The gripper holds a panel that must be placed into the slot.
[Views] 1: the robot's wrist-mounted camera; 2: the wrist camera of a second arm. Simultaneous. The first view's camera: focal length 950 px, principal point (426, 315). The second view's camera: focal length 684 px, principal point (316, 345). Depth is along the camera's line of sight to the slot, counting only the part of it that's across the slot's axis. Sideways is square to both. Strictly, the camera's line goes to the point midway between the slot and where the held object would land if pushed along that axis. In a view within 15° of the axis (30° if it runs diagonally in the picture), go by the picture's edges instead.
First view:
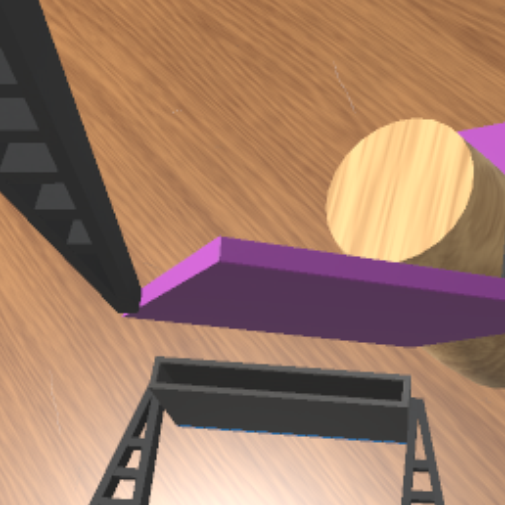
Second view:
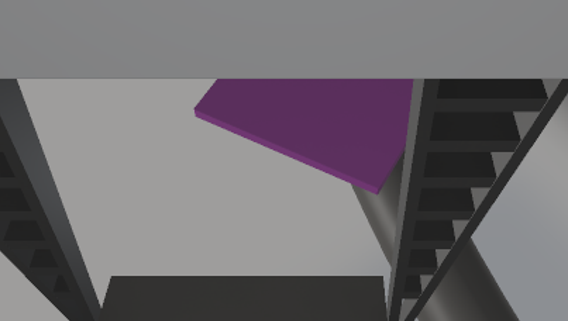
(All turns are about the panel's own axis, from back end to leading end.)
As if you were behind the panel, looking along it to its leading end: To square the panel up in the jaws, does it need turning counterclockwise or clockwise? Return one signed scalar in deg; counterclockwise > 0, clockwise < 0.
3.9

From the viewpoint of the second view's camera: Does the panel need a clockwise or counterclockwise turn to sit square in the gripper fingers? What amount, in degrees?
clockwise, 3.9°

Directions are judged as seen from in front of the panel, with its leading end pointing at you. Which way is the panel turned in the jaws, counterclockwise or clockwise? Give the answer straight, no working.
counterclockwise
